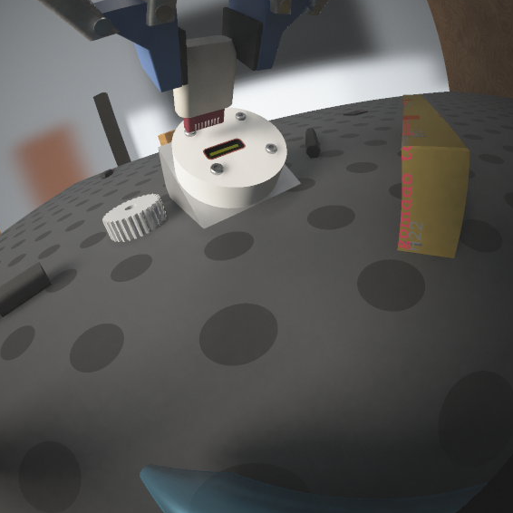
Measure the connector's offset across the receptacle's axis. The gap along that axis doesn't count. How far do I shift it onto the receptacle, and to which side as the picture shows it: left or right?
9.8 mm to the right
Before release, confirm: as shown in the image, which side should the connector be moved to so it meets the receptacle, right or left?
Right
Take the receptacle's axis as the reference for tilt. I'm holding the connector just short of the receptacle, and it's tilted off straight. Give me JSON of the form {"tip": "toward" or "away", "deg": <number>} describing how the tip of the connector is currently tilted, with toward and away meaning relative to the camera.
{"tip": "toward", "deg": 2}
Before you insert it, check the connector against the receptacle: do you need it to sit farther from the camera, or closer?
Closer
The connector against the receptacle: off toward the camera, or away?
away
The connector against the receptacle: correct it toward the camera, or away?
toward the camera
